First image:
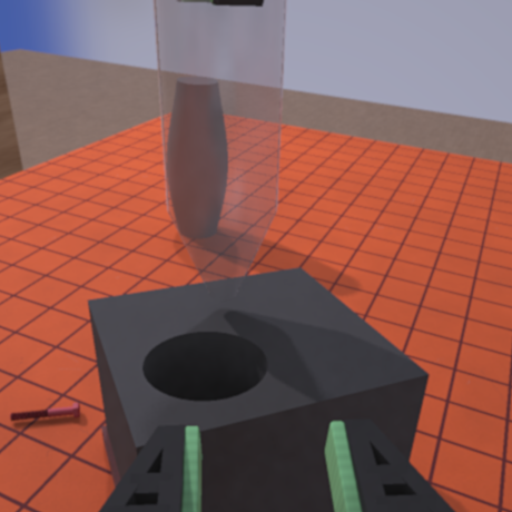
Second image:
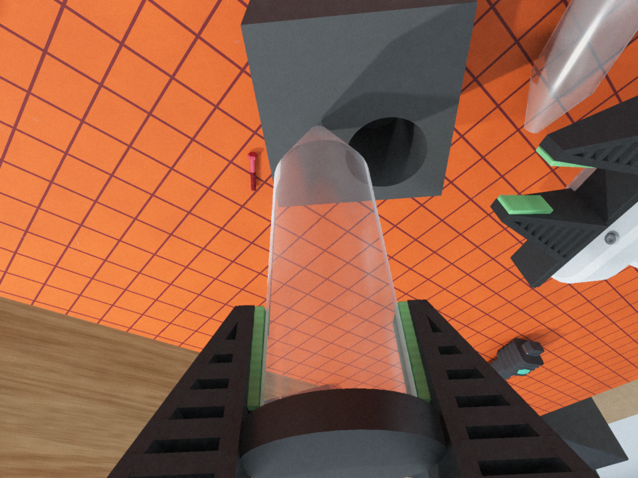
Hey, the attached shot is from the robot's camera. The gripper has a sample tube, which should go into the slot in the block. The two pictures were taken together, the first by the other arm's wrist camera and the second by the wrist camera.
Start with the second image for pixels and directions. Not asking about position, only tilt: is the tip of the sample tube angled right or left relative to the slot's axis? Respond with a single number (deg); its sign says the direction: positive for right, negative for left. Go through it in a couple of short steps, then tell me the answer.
Tip at (318, 134)
50 mm back along its center line: (326, 245)
If it were straight, that would be at (321, 243)
The difference has a component of 4.8 px right
At about 4.06 px/mm, that's 4.8 / 4.06 = 1.2 mm
Its back end leans asin(1.2 / 50) = 1° that way, so its tip points left
So: -1
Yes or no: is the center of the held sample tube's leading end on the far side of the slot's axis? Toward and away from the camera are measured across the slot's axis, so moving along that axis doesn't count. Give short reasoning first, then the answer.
The second image: tip at (318, 134), slot at (386, 154)
The first image: tip at (223, 295), slot at (205, 362)
Let g be the gap along the axis, d the offset away from the second image's camera, and s the offset to the right in the second image
s ≈ -22.3 mm
In the second image it looks -12.2 mm out along the axis: 0.58 g + 0.81 d + 0.11 s = -12.2
In the first image it looks 18.6 mm out along the axis: 0.83 g - 0.22 d - 0.51 s = 18.6
Solving: g = 4.6 mm, d = -15.4 mm
So: no
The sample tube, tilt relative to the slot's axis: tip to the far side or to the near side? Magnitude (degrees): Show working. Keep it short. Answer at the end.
If it were straight, the sample tube would be seen about 31° from end-on
It's seen about 32° from end-on
Its back end leans 32 - 31 = 1° to the far side, so its tip points to the near side
So: near side, 1°
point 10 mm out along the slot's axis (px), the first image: (204, 326)
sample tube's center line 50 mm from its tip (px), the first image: (221, 99)
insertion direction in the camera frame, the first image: [-0.01, 0.86, 0.51]
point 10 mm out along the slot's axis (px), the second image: (390, 171)
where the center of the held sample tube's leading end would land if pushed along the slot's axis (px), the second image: (318, 127)
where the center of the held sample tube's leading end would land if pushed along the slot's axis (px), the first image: (223, 309)
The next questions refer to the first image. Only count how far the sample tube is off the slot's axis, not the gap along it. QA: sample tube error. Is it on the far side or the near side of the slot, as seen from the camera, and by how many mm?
Far side, 26.6 mm
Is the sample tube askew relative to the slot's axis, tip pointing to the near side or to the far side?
far side
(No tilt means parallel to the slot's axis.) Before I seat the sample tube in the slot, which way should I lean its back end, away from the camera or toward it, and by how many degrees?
Away from the camera, by 2 degrees.
